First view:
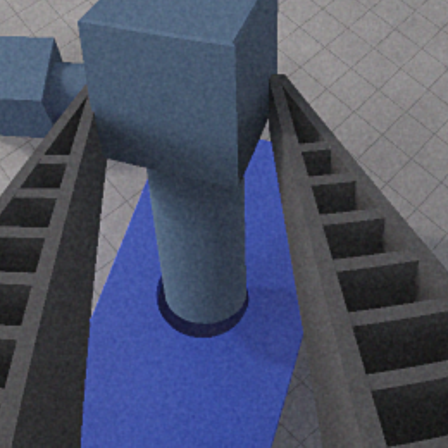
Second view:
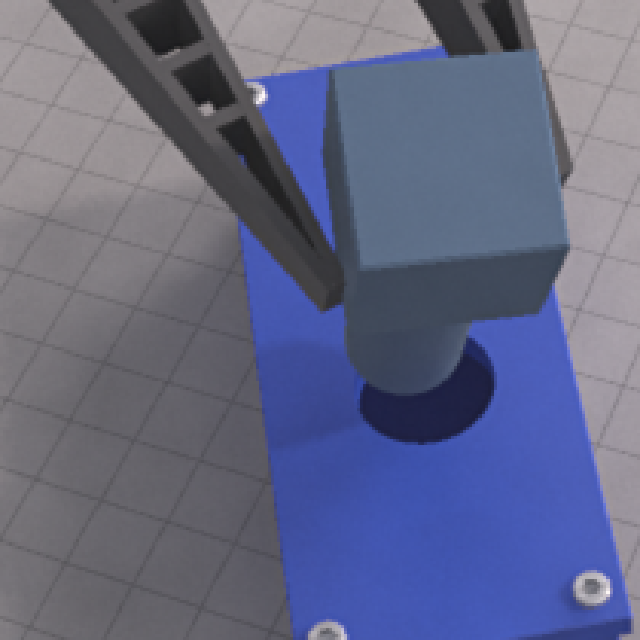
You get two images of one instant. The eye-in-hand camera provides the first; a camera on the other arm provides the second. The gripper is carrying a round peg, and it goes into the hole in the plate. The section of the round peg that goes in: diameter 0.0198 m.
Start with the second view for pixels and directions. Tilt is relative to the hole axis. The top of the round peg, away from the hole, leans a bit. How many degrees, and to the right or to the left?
7° to the right
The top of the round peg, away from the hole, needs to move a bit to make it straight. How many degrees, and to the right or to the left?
7° to the left
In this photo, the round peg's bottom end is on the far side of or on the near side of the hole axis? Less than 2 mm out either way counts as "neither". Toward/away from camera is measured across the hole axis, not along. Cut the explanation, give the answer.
Far side
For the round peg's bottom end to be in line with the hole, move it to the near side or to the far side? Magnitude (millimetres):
2.5 mm to the near side
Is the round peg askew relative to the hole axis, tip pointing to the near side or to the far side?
Far side
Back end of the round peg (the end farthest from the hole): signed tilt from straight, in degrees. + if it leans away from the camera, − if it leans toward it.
-20°
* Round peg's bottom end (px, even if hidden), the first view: [206, 295]
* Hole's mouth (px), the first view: [202, 294]
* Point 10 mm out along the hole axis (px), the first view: [200, 284]
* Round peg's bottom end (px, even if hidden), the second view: [403, 339]
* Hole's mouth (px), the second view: [424, 383]
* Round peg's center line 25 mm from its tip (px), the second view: [414, 296]
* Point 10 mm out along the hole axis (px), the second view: [418, 350]
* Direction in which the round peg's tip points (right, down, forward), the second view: [-0.12, 0.23, 0.97]
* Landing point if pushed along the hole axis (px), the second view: [409, 374]
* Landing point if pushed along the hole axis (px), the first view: [207, 305]
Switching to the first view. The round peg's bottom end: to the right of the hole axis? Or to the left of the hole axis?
Right
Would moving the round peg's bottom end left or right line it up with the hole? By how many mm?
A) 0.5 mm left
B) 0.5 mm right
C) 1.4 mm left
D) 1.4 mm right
C
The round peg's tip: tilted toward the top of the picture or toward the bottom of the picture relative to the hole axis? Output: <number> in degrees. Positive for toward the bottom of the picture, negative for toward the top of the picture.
21
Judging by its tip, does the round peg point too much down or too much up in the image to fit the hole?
down
